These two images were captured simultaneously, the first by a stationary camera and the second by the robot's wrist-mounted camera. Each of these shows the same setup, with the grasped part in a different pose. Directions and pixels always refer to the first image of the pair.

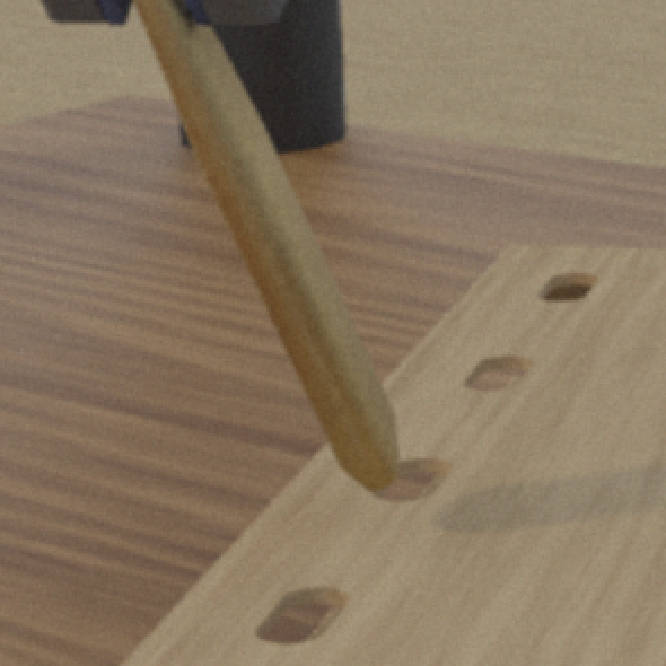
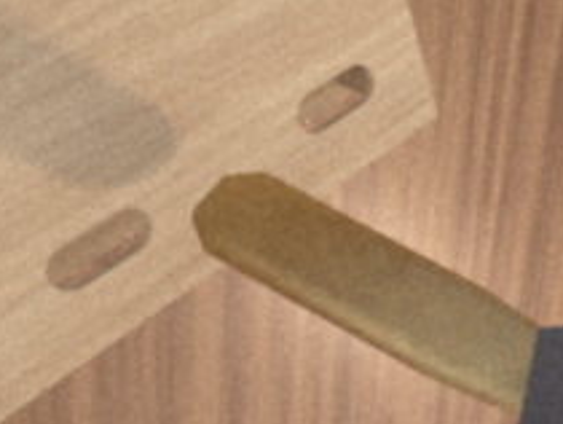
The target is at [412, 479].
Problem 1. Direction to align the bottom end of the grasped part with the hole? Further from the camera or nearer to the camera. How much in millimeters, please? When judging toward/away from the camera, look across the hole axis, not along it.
Further, 13 mm

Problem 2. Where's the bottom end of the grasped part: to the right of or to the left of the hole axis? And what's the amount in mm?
Left, 3 mm

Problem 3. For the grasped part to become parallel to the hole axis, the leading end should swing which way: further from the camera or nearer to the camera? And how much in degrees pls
Nearer, 6°

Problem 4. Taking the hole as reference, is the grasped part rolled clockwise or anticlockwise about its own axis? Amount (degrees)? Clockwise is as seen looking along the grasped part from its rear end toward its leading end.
Anticlockwise, 11°
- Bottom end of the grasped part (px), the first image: [383, 472]

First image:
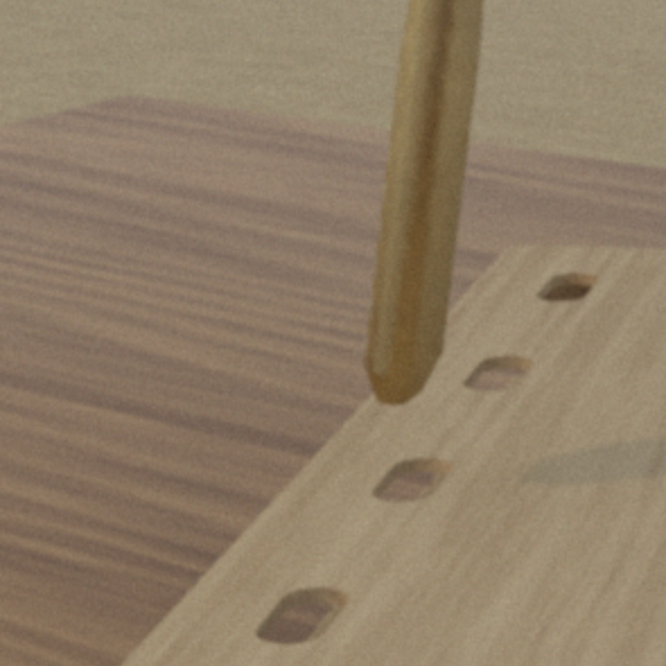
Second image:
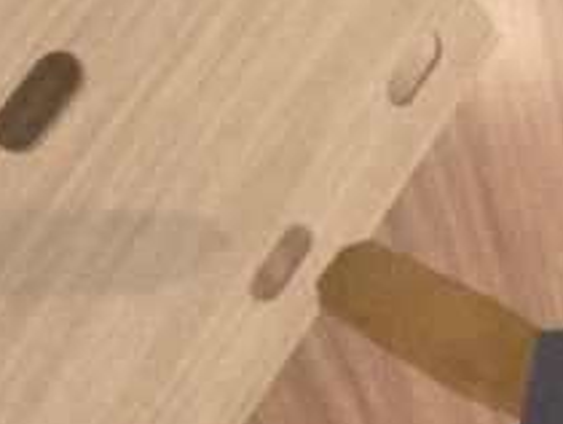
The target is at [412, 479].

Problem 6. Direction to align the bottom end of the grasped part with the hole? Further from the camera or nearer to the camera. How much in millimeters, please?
Further, 3 mm

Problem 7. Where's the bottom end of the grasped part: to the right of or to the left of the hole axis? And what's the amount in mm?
Left, 1 mm

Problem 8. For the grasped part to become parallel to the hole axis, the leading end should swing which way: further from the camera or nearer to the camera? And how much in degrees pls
Nearer, 2°

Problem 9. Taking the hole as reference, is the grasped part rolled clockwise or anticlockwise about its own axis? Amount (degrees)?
Clockwise, 6°
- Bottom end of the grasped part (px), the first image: [399, 393]

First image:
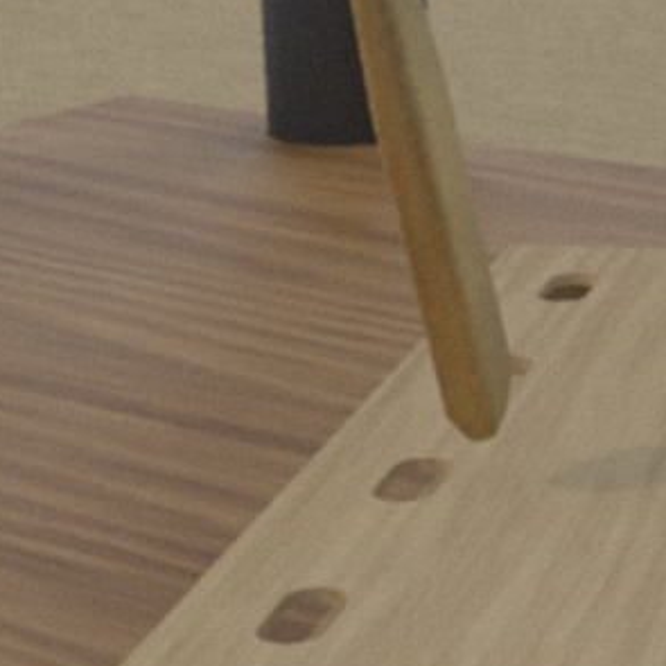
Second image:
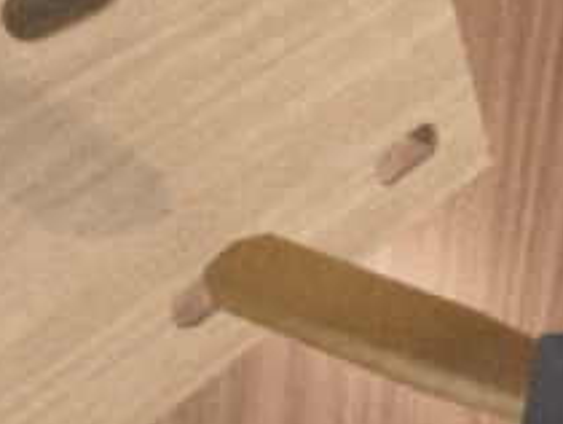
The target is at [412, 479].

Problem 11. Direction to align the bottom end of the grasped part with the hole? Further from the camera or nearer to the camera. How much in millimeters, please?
Further, 3 mm

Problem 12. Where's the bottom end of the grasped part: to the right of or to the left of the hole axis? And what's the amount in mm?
Right, 8 mm

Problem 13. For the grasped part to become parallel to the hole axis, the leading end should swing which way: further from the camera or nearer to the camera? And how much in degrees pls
Nearer, 10°

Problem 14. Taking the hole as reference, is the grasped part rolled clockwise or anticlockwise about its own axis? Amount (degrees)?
0°
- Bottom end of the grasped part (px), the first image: [487, 422]

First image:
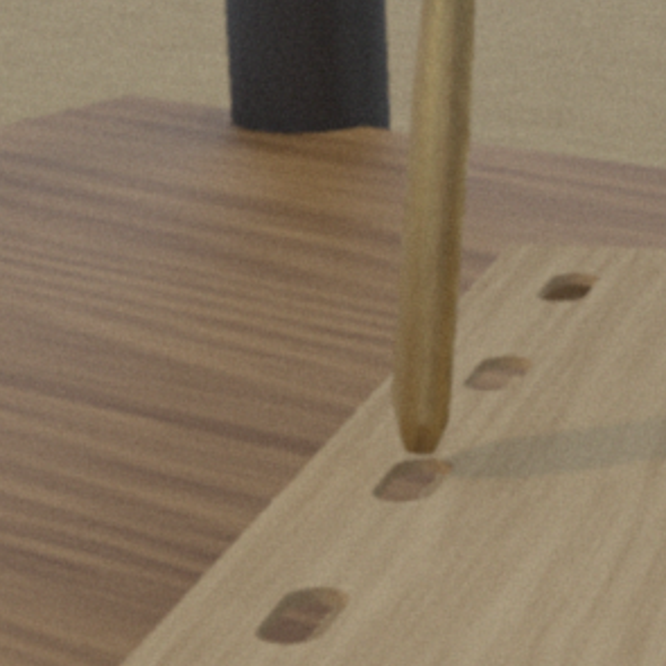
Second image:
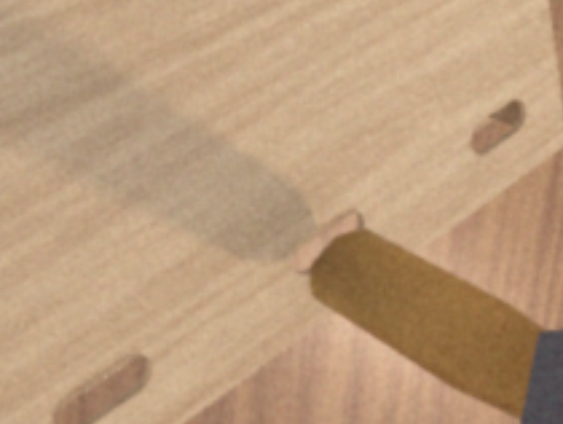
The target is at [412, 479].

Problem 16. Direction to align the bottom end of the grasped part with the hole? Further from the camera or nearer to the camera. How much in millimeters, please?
Nearer, 2 mm

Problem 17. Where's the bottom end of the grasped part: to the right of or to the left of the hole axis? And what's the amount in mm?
Right, 1 mm

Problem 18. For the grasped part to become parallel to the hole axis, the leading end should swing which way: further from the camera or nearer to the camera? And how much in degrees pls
Further, 3°

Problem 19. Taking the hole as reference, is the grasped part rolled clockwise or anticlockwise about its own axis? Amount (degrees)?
Anticlockwise, 21°
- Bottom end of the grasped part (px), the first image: [417, 444]
